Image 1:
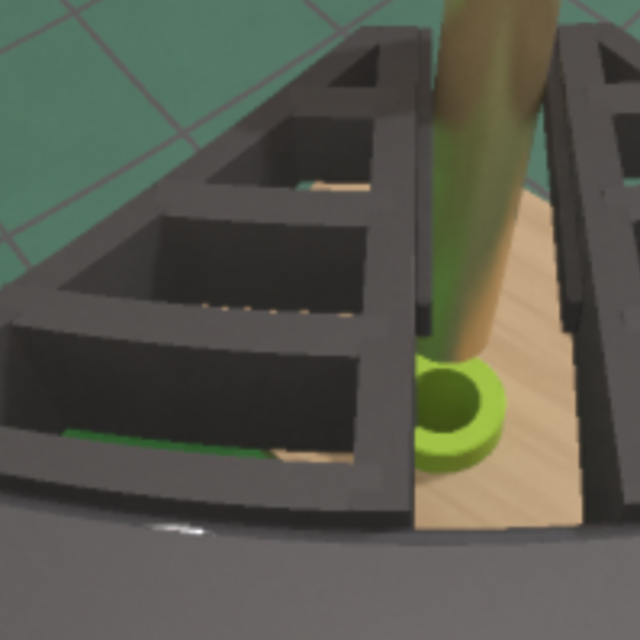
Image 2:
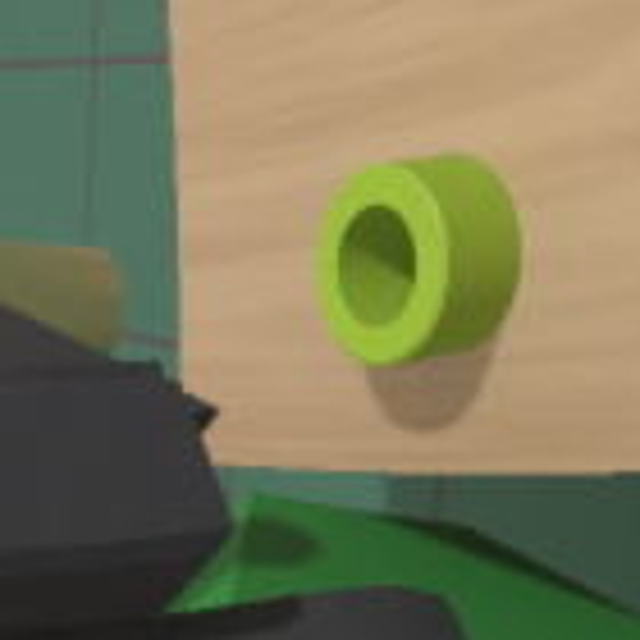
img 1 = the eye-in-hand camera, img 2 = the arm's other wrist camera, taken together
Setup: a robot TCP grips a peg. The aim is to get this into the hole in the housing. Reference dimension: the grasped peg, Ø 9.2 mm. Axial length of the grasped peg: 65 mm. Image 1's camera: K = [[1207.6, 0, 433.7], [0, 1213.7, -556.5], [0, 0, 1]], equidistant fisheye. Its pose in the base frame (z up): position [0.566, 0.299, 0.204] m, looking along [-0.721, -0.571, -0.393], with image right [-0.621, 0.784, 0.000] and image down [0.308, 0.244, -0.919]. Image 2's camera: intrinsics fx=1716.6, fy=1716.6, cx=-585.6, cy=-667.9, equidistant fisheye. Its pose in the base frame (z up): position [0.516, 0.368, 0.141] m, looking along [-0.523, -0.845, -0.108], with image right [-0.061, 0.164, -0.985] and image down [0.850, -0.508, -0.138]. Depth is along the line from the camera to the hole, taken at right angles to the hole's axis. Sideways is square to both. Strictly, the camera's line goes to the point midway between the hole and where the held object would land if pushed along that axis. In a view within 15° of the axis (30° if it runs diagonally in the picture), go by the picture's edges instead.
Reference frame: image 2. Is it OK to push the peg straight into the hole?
No. Swing the peg's rear end 8 deg down in the image, pivoting on its tip. Move the peg 1 mm up in the image and 1 mm away from the camera. Then slide it straight in.
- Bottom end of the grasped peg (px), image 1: (447, 329)
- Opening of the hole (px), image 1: (442, 400)
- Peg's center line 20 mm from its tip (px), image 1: (465, 225)
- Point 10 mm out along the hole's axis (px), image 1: (442, 371)
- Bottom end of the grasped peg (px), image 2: (86, 315)
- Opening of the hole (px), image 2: (376, 266)
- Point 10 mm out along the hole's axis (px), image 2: (269, 280)
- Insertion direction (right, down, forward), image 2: [0.98, 0.14, 0.11]
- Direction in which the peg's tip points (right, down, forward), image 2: [0.97, 0.25, 0.03]
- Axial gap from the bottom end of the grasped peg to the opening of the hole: 26 mm
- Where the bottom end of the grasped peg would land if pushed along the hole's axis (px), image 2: (387, 278)
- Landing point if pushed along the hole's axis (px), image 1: (445, 411)
